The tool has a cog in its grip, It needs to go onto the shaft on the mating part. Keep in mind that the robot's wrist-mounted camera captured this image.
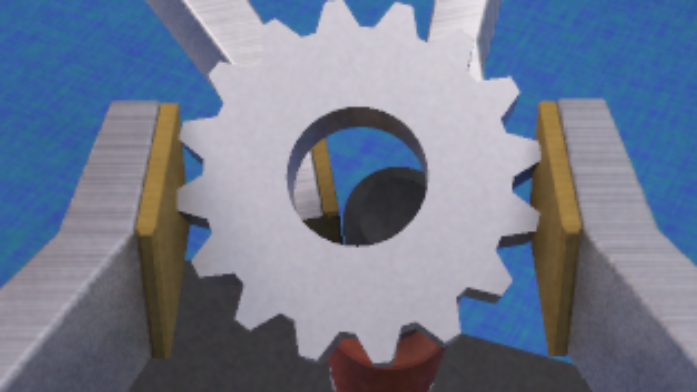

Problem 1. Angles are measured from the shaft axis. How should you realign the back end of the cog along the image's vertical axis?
Tilt it up
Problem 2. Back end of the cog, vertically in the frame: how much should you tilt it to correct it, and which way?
5°, up
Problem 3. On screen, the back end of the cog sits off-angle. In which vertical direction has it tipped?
Down
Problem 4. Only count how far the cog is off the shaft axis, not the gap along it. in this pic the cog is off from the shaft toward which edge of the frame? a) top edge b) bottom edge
a
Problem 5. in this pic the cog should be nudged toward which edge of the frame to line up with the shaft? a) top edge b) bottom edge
b
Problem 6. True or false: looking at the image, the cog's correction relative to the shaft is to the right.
True
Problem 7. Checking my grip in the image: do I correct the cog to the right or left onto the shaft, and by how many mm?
Right, 5 mm
